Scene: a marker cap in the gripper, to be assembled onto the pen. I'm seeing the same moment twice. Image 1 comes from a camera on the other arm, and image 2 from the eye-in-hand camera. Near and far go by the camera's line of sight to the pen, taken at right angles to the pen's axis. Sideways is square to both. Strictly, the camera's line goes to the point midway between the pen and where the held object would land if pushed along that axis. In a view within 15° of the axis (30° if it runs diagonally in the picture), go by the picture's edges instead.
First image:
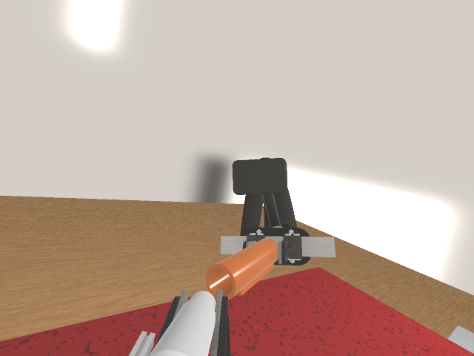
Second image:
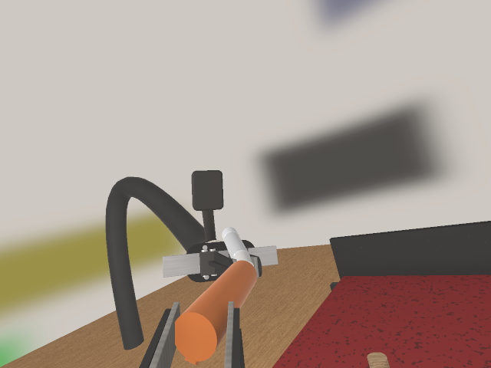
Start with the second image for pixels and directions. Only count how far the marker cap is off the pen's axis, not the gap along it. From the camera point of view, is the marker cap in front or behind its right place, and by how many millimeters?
In front, 6.6 mm
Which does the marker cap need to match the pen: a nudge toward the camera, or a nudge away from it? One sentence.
It needs a nudge away from the camera.
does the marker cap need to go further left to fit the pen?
no
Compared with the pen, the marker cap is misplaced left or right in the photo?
Left
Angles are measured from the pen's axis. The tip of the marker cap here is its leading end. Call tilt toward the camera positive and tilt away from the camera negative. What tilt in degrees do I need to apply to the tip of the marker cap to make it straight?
+21°
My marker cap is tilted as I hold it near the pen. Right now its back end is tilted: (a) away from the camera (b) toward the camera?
b
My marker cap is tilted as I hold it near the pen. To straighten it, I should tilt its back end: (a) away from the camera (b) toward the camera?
a
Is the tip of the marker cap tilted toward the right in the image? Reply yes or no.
yes
